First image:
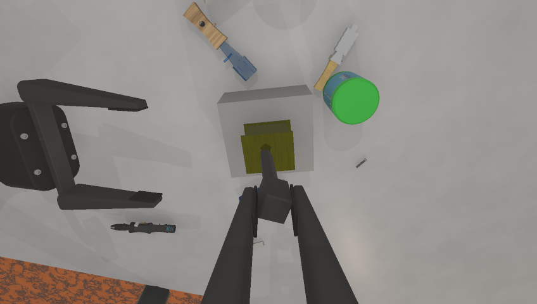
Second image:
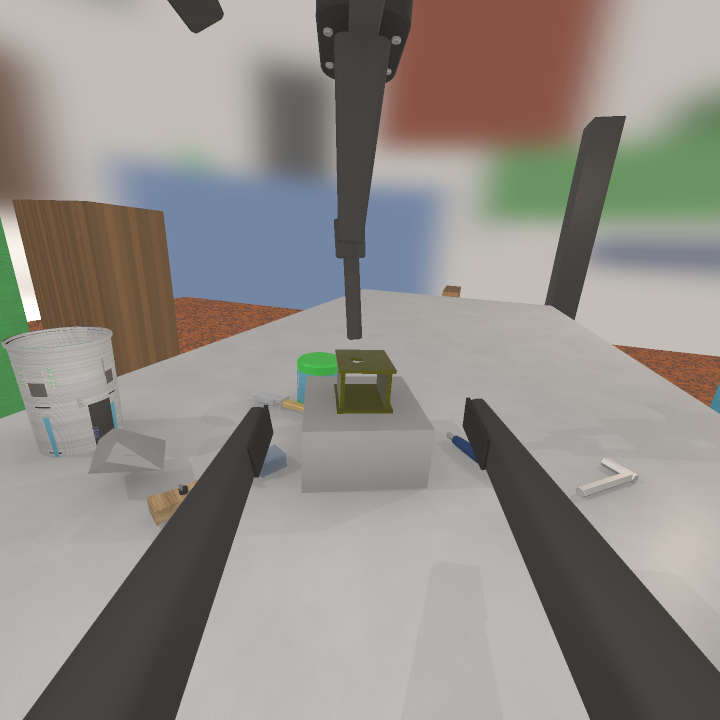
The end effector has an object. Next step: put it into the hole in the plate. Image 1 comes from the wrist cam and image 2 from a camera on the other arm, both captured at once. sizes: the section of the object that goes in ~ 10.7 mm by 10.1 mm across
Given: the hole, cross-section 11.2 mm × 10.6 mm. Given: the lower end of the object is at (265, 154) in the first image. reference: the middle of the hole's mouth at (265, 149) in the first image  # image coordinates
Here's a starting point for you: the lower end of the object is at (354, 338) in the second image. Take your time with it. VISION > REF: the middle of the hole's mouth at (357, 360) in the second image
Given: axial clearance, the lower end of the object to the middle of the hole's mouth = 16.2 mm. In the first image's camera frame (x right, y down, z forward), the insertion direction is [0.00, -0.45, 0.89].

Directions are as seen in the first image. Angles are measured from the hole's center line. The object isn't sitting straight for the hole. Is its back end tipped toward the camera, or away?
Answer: Toward
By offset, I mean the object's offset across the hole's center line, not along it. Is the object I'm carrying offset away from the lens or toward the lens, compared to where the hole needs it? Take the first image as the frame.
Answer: It's offset toward the lens.
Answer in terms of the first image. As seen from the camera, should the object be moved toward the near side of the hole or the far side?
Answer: far
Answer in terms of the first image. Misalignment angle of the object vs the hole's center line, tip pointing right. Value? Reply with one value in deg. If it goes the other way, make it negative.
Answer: -4
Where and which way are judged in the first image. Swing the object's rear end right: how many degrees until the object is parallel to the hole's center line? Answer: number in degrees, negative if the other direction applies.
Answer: -4
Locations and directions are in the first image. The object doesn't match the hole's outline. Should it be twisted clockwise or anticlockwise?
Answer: anticlockwise
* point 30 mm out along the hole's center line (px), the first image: (265, 165)
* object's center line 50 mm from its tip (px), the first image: (270, 183)
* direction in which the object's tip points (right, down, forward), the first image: [-0.08, -0.37, 0.93]
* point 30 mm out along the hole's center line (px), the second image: (359, 319)
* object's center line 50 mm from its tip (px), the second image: (351, 265)
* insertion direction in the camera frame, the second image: [-0.05, 0.95, 0.31]
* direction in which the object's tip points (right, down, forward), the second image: [0.04, 0.97, 0.23]
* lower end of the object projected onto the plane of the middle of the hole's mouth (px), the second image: (353, 360)
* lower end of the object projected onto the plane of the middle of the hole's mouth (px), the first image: (265, 146)
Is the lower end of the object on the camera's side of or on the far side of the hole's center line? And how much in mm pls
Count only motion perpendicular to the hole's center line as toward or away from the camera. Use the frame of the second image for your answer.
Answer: 0 mm
